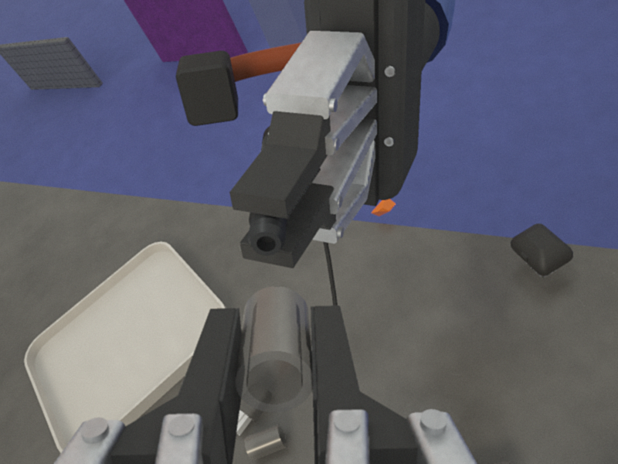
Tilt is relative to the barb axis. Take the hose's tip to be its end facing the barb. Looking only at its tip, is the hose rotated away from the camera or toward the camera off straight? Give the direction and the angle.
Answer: Away from the camera, 10.7°

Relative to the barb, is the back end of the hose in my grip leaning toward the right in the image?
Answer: Yes

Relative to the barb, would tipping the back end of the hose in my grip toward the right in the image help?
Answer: No

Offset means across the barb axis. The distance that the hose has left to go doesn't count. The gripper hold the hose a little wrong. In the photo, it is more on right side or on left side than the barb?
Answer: Right side

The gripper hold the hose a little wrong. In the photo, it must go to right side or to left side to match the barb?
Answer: Left side

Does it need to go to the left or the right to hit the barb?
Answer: left

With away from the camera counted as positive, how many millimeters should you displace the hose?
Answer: 1 mm

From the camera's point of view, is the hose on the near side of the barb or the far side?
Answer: The near side.

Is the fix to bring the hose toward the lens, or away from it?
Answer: Away from the lens, 1 mm.
